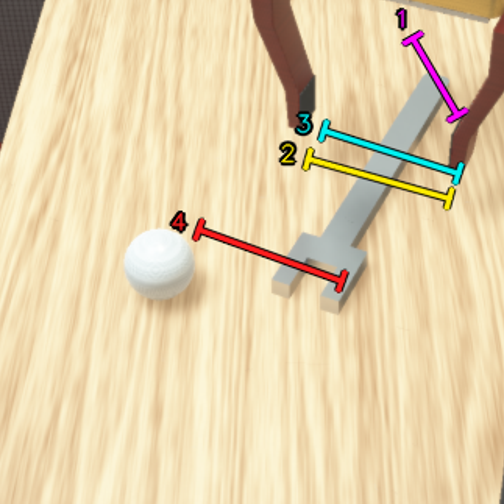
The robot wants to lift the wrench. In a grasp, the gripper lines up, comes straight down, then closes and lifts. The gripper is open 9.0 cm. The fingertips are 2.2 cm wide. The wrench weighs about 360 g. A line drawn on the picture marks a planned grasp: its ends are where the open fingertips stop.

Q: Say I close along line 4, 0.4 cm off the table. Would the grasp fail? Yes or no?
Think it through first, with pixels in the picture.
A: Open fingertips: (198, 229) and (341, 281)
Way in: a finger hits the wrench at (344, 269).
Answer: Yes
